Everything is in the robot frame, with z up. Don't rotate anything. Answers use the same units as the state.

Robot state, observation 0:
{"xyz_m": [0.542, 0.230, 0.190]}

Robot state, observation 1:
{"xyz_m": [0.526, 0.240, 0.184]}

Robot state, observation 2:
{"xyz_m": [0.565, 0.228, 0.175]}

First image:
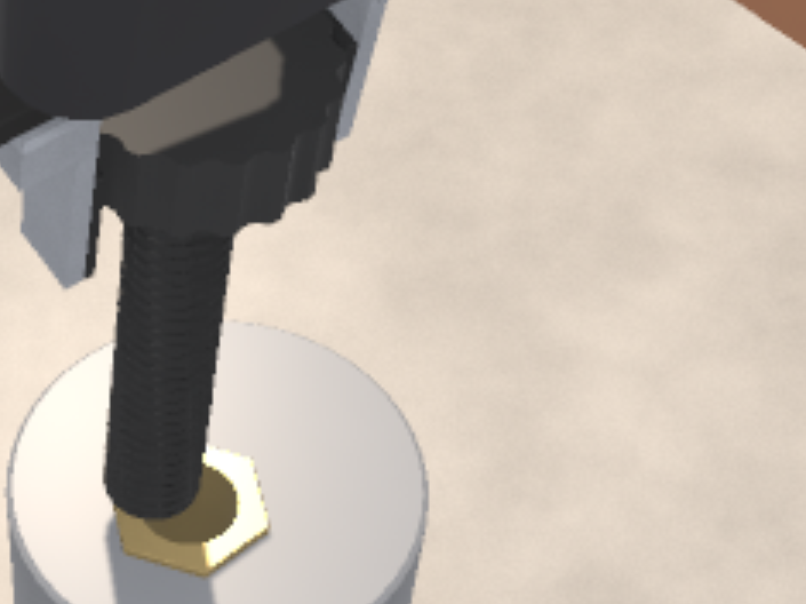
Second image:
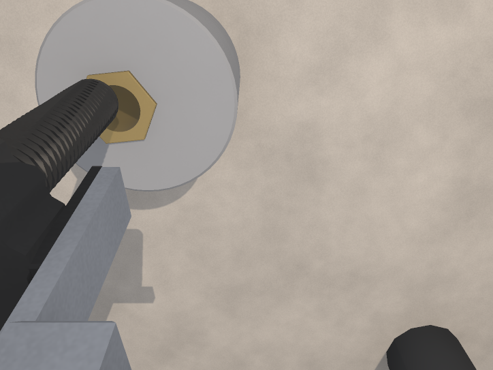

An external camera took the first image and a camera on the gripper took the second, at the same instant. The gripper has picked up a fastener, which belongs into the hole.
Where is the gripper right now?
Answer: [0.565, 0.228, 0.175]
